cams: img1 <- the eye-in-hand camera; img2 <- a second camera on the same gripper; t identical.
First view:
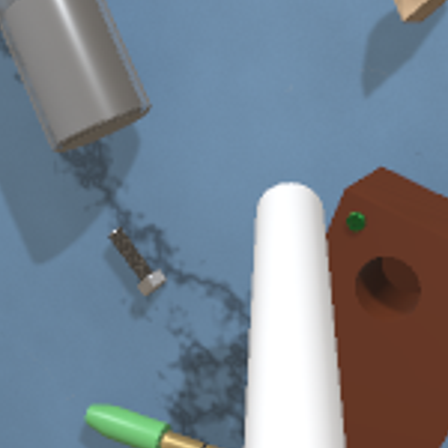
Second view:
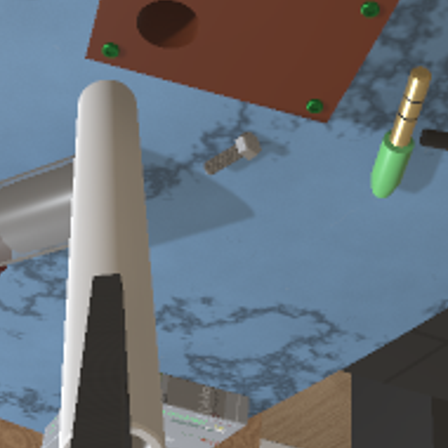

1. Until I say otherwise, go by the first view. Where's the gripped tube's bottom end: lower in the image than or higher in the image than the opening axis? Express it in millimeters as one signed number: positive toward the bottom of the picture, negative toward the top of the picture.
-17.2

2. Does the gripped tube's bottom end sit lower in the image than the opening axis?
No

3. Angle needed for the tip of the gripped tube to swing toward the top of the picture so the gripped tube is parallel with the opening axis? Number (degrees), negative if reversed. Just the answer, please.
-12

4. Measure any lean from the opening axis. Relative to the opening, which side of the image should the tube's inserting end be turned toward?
Right

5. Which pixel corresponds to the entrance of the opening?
[387, 289]

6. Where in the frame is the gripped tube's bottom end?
[290, 213]

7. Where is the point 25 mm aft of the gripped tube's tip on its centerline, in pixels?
[291, 266]

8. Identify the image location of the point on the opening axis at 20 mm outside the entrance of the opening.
[362, 315]

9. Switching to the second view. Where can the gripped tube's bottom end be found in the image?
[107, 106]

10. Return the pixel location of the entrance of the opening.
[168, 24]

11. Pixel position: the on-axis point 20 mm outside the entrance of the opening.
[158, 83]

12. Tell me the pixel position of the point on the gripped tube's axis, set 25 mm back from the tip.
[108, 152]

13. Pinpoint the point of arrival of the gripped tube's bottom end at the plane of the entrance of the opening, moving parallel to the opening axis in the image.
[111, 87]

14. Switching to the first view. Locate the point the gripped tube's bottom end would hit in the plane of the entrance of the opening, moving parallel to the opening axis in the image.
[300, 207]
